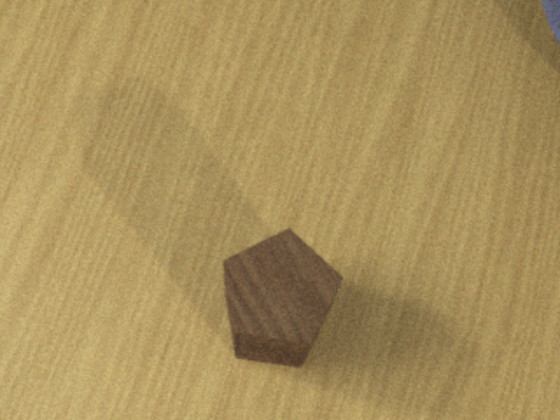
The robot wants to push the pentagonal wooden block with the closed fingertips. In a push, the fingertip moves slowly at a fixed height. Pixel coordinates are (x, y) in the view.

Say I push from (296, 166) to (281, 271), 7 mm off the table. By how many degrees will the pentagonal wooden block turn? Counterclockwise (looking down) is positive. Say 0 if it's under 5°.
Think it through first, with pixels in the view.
In the view, it goes mostly down.
The center of mass is at (277, 304). Projected to the push's height, it's at (275, 314).
The push's line passes through the center of mass.
Pushing down, through the center of mass, slides it with almost no turn.
Answer: 0
